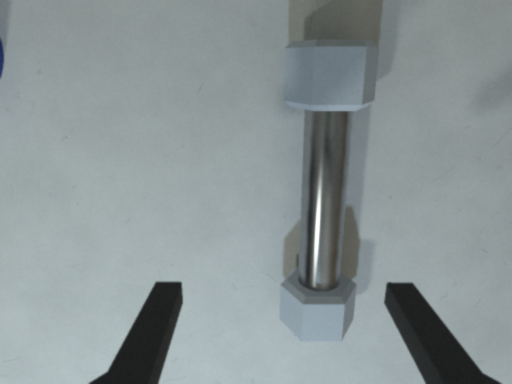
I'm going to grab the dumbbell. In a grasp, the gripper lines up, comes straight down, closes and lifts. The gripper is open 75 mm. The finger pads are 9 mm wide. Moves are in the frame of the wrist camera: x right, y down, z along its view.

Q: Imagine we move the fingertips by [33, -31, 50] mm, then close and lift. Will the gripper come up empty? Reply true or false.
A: true

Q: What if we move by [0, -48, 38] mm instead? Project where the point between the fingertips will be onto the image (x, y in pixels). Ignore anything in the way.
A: [277, 169]

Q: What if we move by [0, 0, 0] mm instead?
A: [283, 293]

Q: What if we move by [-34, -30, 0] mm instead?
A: [192, 211]

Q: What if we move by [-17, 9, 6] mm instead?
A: [239, 312]

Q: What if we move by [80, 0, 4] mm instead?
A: [494, 290]

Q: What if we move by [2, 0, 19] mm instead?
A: [284, 281]

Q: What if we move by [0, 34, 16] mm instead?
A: [281, 366]
